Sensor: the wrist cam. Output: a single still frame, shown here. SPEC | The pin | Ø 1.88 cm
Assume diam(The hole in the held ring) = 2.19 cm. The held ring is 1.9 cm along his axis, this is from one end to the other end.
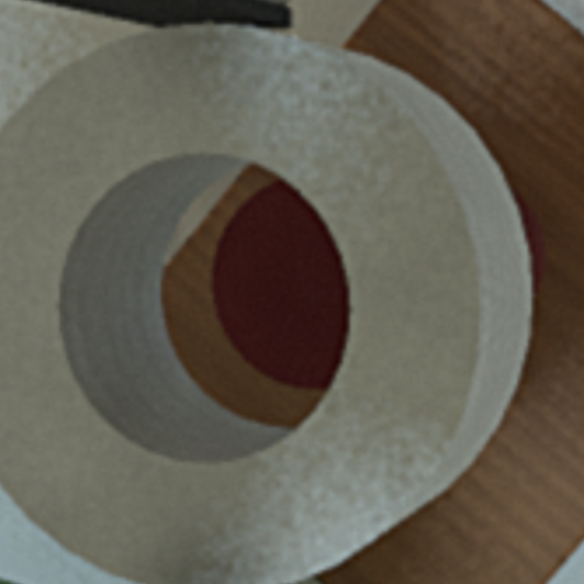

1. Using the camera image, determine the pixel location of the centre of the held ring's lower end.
(287, 292)
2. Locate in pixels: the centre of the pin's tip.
(313, 281)
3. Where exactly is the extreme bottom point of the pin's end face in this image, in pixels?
(331, 388)
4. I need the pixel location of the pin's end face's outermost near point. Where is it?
(416, 262)
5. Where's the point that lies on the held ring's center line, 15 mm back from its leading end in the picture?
(222, 303)
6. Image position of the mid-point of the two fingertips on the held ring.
(231, 302)
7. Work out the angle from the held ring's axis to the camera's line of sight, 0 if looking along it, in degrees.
18.5°
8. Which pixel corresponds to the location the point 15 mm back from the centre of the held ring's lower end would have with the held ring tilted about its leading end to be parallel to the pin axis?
(223, 303)
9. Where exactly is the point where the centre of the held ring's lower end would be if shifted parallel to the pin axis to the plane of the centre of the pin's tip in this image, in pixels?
(328, 284)
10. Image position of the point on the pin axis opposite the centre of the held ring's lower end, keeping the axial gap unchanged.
(271, 288)
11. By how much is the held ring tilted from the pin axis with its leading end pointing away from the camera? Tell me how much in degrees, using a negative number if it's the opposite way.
-0.1
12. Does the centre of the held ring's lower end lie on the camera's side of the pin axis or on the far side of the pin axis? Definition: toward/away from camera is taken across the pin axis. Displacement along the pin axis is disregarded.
camera's side
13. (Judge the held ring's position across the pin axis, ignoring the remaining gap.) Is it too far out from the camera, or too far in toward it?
Too far in toward the camera, 1 mm.
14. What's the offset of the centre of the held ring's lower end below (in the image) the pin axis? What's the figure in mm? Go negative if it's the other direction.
1
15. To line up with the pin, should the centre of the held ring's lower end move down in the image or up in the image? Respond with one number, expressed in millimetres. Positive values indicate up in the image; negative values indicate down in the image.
1
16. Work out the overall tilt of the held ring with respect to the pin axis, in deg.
0.1°
